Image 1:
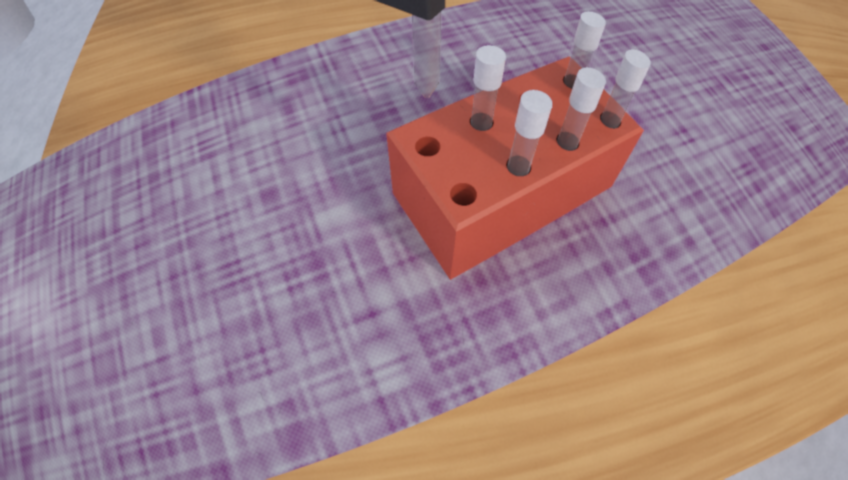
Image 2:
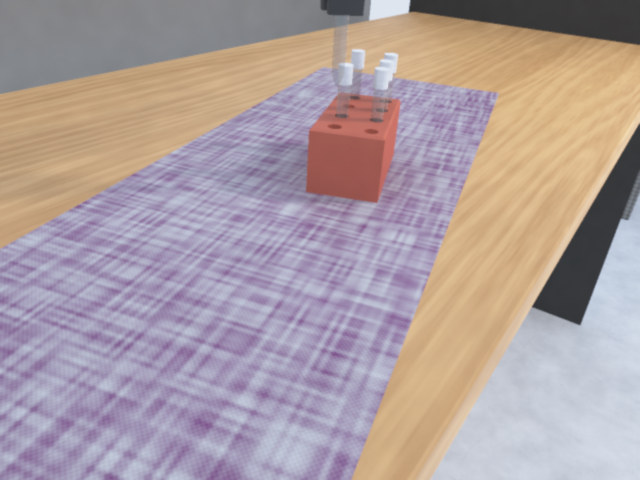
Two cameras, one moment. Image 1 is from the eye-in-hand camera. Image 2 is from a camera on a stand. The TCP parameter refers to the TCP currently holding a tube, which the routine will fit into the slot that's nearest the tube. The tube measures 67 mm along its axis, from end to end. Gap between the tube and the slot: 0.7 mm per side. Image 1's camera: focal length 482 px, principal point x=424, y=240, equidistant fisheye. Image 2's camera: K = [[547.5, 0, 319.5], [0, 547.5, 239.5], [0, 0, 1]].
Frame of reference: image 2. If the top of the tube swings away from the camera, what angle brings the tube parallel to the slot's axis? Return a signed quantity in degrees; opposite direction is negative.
0

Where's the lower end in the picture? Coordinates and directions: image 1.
x=426, y=95

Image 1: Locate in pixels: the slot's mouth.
x=427, y=146

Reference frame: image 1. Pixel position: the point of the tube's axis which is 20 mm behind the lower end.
x=426, y=53

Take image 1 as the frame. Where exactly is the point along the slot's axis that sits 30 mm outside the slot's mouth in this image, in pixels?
x=428, y=94

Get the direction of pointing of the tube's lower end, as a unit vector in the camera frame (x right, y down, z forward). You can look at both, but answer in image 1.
[0.01, 0.44, 0.90]

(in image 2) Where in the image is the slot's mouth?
x=334, y=126

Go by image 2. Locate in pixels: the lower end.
x=337, y=85

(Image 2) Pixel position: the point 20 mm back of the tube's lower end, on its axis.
x=339, y=54

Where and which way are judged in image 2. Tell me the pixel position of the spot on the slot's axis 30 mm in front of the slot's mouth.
x=337, y=83

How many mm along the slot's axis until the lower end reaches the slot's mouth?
29 mm

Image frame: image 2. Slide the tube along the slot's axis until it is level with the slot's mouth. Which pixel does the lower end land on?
x=334, y=126

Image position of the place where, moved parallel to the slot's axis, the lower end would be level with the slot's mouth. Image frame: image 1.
x=426, y=145
